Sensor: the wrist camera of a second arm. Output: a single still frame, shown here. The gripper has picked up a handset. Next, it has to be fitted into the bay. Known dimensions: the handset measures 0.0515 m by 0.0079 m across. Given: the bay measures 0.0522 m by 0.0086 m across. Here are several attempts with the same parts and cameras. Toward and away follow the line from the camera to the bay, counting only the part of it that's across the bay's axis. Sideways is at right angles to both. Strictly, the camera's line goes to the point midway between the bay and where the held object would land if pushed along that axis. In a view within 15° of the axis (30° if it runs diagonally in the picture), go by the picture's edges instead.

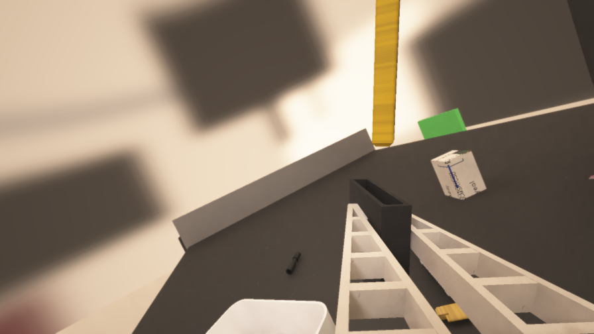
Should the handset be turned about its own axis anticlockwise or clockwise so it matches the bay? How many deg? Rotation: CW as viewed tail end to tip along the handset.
anticlockwise, 24°
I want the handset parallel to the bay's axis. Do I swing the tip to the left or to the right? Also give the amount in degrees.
right, 1°
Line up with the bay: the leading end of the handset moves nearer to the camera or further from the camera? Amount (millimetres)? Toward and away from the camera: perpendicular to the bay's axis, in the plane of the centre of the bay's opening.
further, 6.1 mm
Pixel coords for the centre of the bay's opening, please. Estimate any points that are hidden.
(373, 189)

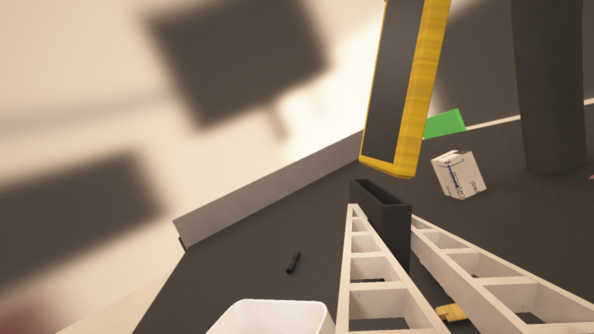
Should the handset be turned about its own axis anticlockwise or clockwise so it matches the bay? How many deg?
0°
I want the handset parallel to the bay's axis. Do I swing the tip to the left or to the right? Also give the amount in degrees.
right, 9°
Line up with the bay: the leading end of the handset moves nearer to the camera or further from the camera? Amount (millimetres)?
further, 7.3 mm
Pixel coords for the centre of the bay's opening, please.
(373, 189)

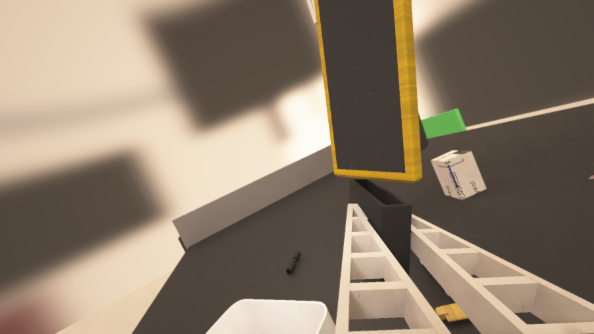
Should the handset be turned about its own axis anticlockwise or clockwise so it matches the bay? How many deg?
clockwise, 35°
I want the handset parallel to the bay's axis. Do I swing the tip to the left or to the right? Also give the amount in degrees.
left, 6°
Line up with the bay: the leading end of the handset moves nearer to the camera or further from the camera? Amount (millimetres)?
nearer, 2.6 mm
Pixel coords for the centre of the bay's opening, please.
(373, 189)

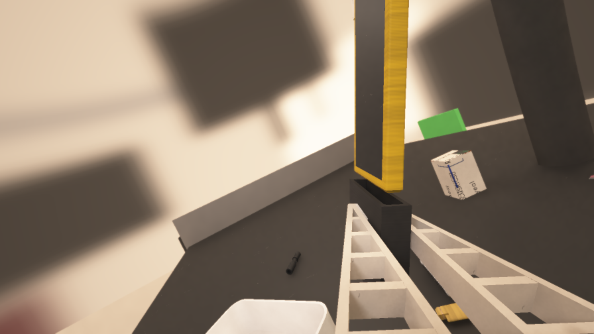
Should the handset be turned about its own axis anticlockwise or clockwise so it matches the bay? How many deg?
0°
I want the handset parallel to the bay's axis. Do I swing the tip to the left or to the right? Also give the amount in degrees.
0°
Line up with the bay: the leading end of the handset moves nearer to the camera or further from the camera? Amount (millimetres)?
0.0 mm
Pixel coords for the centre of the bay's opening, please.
(373, 189)
